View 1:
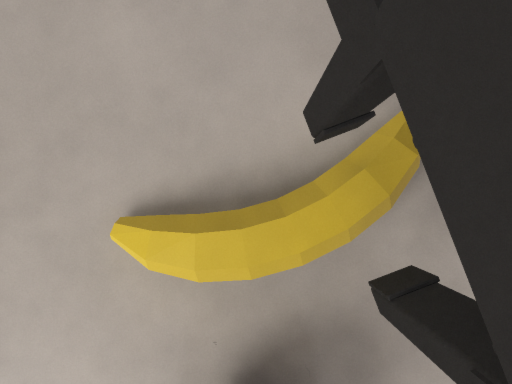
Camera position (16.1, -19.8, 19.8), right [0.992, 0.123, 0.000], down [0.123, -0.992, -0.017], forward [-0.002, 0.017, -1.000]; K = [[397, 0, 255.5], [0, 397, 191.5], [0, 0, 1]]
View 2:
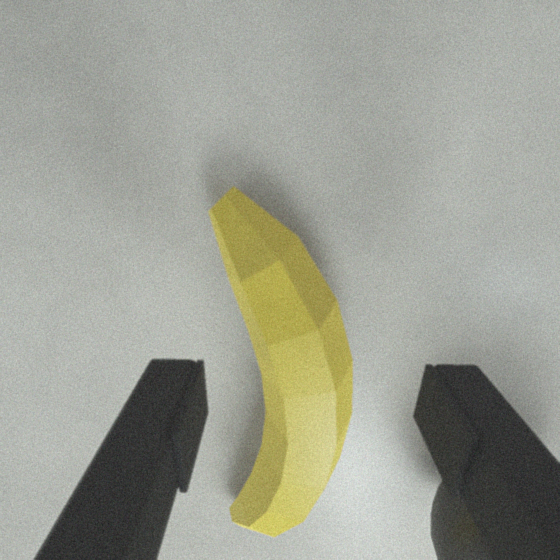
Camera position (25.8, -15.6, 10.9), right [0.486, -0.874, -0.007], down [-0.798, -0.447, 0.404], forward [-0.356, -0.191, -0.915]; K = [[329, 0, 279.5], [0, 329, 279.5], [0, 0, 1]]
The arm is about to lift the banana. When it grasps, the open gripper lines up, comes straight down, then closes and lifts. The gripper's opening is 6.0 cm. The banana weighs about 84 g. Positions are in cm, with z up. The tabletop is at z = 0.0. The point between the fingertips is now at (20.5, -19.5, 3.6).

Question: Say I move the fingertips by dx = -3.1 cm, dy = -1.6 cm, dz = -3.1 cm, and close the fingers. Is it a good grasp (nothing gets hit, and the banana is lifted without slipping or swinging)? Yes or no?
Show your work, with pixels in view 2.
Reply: Open fingertips: (228, 399) and (373, 402)
Their height above the table: 0.5 cm
Way in: clear.
The fingers overlap it by 2.4 cm from their tips.
Width at the pads: 3.3 cm
Once gripped, the pads press on it head-on.
Weight: about 84 g
Center of mass: (290, 409), 0.7 cm horizontally from the middle of where it's gripped
The pads can hold that.
Answer: Yes

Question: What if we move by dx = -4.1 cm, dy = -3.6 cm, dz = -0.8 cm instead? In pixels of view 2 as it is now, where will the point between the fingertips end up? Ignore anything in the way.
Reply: (335, 484)

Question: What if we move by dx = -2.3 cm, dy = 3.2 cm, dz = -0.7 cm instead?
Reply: (184, 382)
